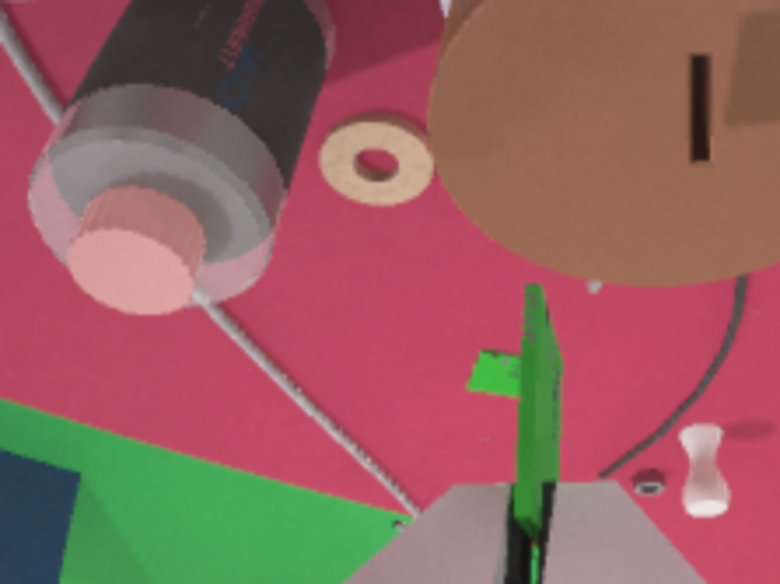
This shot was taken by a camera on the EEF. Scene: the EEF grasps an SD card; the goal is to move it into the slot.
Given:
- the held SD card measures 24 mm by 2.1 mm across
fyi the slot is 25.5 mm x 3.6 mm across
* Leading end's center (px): (545, 324)
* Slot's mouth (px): (701, 112)
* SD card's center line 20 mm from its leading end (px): (540, 454)
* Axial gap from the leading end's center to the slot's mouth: 44 mm
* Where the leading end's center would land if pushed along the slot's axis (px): (552, 123)
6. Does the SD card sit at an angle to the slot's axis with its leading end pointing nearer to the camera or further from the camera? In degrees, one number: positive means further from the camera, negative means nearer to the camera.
-7
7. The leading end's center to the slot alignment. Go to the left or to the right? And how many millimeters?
26 mm right
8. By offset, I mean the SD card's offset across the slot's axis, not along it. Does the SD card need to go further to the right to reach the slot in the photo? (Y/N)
Y
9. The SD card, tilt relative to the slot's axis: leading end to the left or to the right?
Right
